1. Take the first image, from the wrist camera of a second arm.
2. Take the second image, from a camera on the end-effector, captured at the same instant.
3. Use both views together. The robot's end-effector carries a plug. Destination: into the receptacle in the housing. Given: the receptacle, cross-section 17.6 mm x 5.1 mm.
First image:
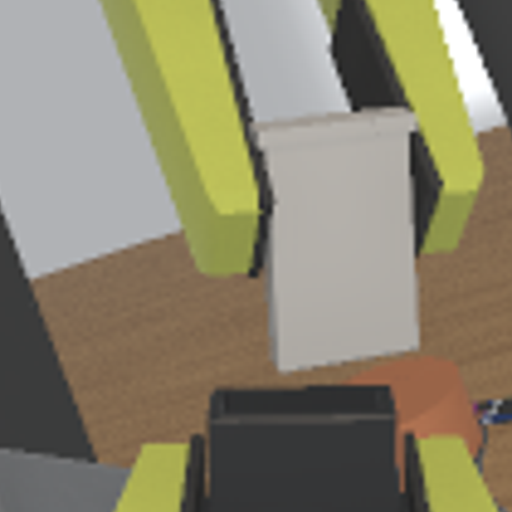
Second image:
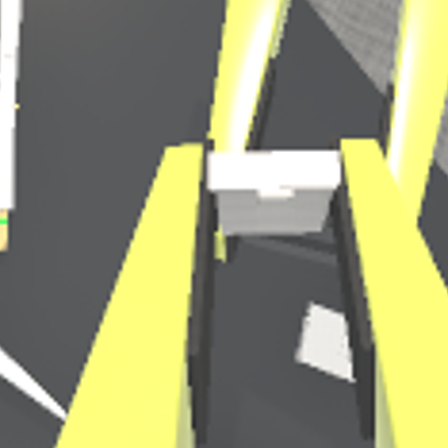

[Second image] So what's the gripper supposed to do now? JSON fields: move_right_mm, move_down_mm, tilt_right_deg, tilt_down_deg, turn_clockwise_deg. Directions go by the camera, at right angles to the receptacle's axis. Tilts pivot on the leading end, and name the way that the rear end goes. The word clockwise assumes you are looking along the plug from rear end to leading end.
{"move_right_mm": 6.4, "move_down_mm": -4.5, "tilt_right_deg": -2, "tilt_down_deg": 0, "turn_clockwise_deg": 15}
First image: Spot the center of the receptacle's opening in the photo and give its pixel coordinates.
(301, 400)
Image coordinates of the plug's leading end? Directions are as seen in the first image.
(345, 354)
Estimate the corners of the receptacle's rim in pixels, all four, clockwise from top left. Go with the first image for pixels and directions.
(224, 392), (378, 389), (382, 409), (221, 413)
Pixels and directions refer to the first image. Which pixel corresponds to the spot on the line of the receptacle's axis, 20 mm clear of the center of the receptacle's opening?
(297, 225)
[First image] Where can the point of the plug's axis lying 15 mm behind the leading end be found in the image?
(338, 230)
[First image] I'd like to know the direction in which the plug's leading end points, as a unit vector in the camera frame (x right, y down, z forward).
[0.06, 0.99, 0.12]
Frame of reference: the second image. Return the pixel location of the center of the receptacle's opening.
(306, 195)
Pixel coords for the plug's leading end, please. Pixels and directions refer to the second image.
(270, 219)
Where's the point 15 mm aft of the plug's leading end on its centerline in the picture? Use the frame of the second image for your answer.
(272, 195)
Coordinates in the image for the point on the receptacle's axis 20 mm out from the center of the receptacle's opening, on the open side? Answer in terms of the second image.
(309, 160)
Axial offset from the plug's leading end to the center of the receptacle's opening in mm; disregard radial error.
2.7 mm
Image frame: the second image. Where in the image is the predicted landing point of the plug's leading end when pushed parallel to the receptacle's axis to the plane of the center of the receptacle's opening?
(270, 223)
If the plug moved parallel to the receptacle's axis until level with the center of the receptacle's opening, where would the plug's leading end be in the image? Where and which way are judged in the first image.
(345, 377)
